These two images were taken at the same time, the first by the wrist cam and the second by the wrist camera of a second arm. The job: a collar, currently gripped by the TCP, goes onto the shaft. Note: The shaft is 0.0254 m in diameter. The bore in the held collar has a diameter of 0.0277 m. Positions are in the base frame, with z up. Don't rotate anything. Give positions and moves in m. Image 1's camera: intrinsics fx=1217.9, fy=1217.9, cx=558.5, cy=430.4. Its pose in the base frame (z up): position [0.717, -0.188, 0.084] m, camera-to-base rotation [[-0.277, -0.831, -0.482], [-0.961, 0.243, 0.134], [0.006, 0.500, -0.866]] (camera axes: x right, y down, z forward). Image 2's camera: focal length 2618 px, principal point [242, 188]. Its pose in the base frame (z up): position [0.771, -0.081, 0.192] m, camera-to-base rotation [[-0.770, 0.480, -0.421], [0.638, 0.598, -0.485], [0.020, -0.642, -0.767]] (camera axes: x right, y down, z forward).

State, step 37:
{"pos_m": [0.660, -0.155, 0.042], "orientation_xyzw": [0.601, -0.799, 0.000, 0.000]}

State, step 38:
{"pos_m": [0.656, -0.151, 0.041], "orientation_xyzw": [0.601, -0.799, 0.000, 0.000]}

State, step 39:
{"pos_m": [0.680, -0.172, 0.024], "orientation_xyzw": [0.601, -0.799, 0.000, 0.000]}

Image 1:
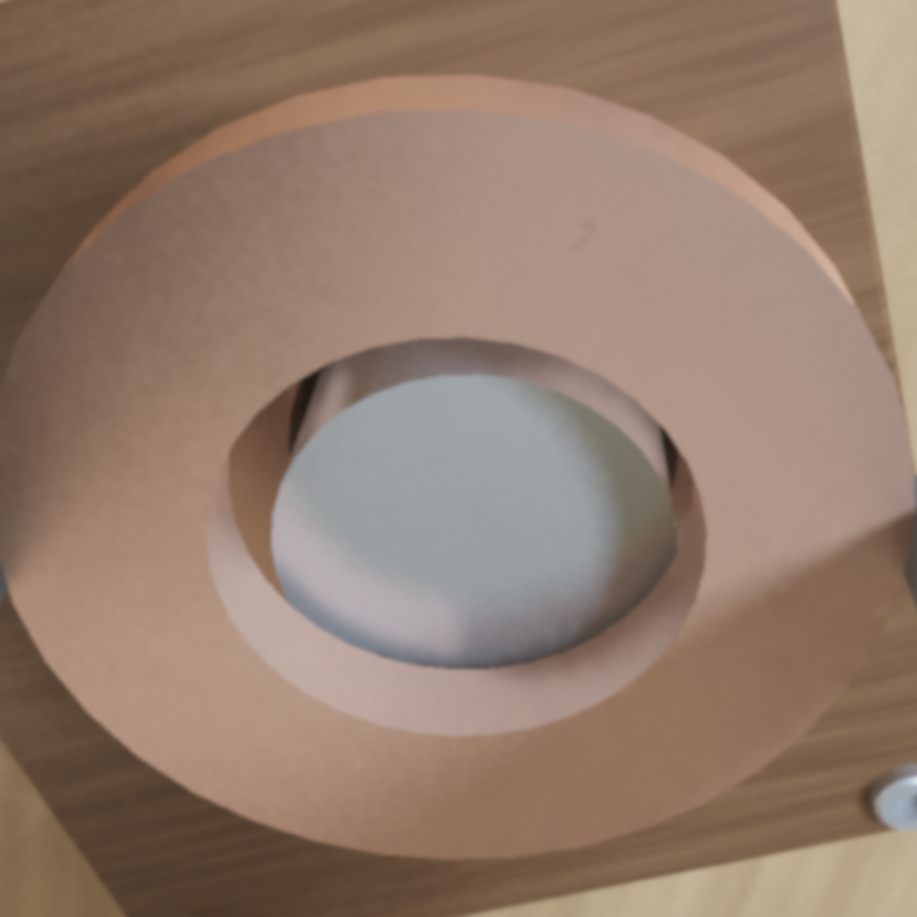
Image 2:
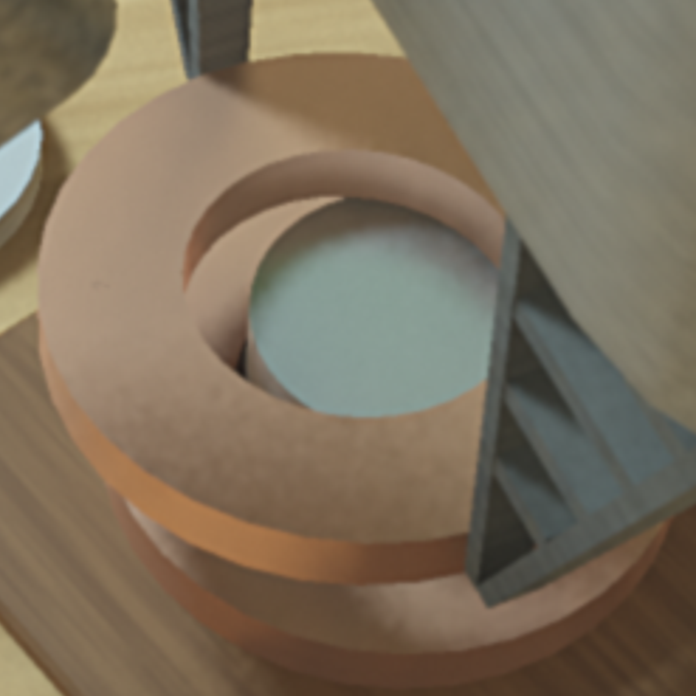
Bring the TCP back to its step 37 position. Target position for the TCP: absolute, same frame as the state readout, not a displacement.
[0.660, -0.155, 0.042]
